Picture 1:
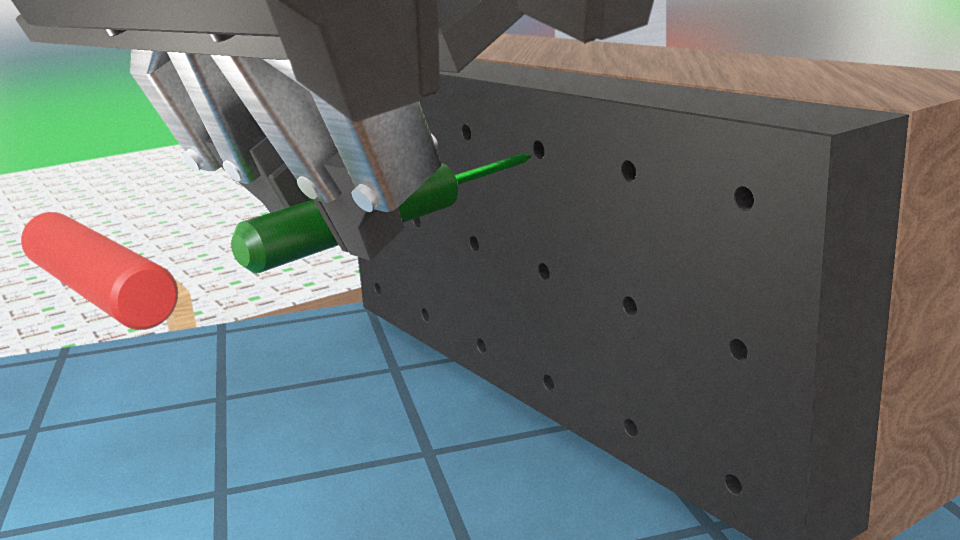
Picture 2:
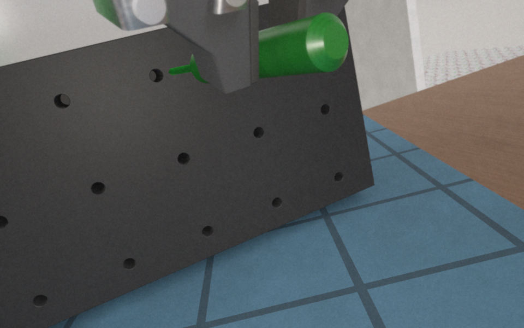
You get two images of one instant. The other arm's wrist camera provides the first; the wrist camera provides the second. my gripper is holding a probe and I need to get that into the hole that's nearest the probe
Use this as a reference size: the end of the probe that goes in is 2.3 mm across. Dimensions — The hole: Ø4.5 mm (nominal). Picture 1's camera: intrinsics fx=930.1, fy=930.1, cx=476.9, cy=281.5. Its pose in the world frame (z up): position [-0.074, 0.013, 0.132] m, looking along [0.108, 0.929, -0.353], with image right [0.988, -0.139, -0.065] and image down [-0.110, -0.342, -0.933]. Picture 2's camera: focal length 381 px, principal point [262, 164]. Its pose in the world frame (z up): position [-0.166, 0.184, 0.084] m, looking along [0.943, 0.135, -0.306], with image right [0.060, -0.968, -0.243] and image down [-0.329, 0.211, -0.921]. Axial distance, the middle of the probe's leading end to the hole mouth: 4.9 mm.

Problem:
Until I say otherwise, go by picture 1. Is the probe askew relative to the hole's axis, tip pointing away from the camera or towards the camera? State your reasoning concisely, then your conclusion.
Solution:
If it were straight, the probe would be seen about 54° from end-on
It's seen about 43° from end-on
Its tail end leans 54 - 43 = 11° towards the camera, so its tip points away from the camera
=> Away
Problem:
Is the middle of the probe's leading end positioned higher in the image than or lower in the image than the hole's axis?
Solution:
Lower
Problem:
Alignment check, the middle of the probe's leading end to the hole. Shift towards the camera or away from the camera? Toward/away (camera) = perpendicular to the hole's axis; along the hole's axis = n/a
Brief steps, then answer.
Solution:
Tip at [531, 155], hole at [538, 149]
Gap along the axis ≈ 4.9 mm
Pushed straight in, it lands at [548, 151]
Its miss has a component of 9.0 px towards the camera
Scale that way ≈ 2.48 px/mm
Offset = 9.0 / 2.48 = 3.6 mm
=> Away
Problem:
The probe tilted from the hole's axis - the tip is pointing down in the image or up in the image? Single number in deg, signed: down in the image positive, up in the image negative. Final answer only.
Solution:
-4
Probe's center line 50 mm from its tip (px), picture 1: [370, 208]
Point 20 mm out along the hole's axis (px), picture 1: [470, 165]
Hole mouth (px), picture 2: [156, 75]
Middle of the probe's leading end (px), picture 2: [168, 72]
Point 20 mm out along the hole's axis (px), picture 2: [164, 75]
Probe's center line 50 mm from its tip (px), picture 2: [243, 58]
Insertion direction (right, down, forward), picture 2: [-0.38, -0.20, 0.90]
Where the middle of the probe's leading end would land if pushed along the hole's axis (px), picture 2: [166, 72]
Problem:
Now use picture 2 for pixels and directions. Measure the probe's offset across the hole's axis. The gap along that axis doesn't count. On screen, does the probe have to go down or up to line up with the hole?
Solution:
Down
